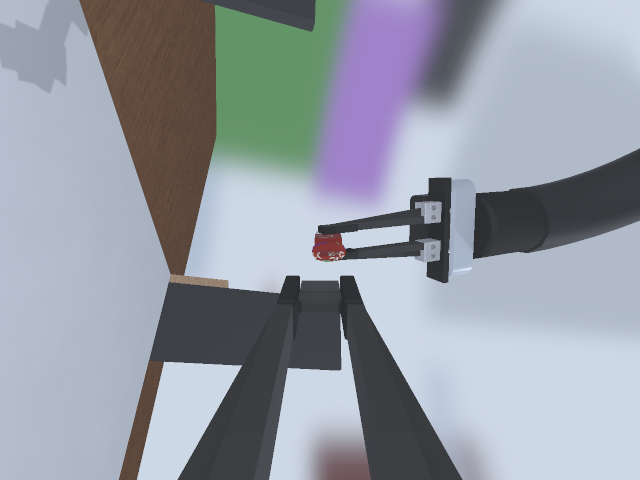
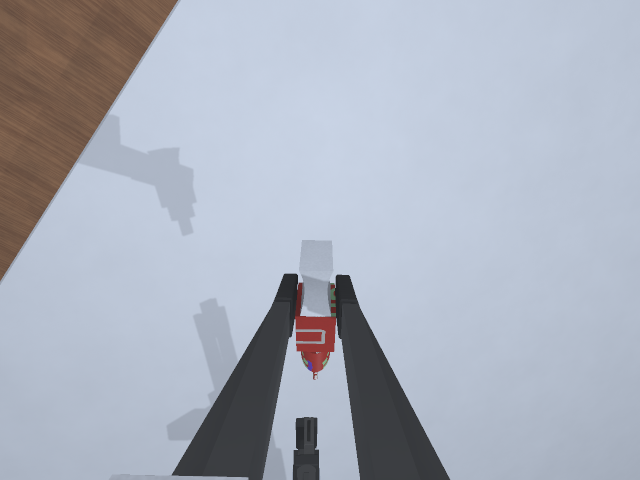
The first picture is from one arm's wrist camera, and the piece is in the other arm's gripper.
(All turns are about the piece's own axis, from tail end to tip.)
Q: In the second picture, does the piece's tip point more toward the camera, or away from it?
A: Away
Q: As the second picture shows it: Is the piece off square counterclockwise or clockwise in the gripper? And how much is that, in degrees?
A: 0 degrees
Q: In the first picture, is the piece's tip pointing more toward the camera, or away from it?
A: Toward
